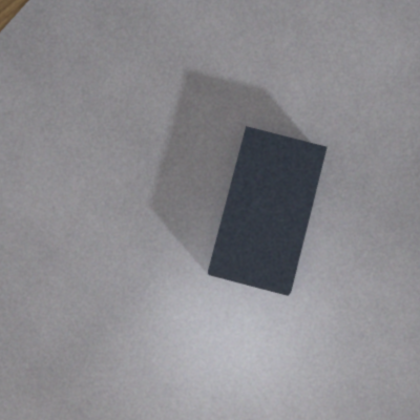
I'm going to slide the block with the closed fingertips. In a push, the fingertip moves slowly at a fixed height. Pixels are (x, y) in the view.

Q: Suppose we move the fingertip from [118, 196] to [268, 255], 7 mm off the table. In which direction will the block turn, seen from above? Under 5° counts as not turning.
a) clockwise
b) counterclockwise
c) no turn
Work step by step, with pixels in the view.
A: In the view, it goes mostly right.
The center of mass is at [267, 211].
The push's line passes below the center of mass.
Pushing right, below the center of mass, turns it counterclockwise.
Answer: b
